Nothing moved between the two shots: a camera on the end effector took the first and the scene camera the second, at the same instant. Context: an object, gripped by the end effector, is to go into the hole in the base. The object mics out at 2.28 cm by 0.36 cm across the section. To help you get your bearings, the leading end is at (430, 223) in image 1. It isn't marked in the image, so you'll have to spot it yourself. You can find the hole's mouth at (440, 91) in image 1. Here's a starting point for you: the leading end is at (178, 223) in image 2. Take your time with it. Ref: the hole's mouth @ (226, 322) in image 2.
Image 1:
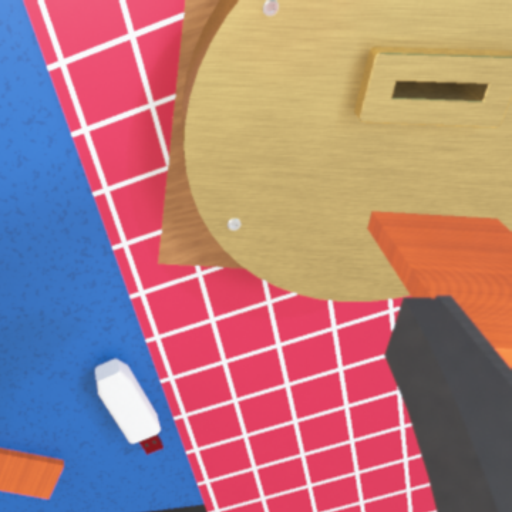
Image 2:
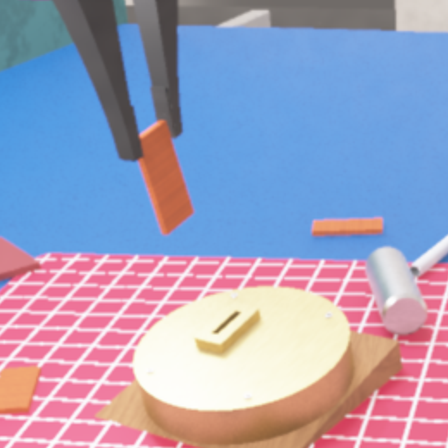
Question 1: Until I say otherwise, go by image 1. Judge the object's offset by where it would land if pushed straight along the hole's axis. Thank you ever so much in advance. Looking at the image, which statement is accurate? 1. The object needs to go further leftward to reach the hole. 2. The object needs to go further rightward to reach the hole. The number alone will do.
2
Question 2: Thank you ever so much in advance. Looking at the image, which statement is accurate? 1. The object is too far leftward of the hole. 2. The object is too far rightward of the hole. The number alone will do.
1
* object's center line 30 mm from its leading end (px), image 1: (492, 294)
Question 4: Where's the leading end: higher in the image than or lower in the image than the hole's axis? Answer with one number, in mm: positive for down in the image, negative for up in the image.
3.3
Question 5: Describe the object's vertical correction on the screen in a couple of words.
Move it up
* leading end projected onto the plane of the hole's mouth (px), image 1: (344, 100)
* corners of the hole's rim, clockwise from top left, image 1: (396, 81), (489, 84), (483, 101), (391, 98)
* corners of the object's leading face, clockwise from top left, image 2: (162, 234), (189, 212), (194, 213), (167, 235)
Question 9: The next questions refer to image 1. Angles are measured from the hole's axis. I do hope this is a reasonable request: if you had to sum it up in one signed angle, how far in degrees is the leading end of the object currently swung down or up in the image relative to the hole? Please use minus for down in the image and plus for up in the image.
-5°
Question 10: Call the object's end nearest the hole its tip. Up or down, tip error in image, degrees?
Down 5°
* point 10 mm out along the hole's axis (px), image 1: (452, 103)
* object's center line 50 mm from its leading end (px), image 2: (149, 131)
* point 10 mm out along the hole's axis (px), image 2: (223, 306)
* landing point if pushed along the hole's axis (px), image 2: (206, 347)
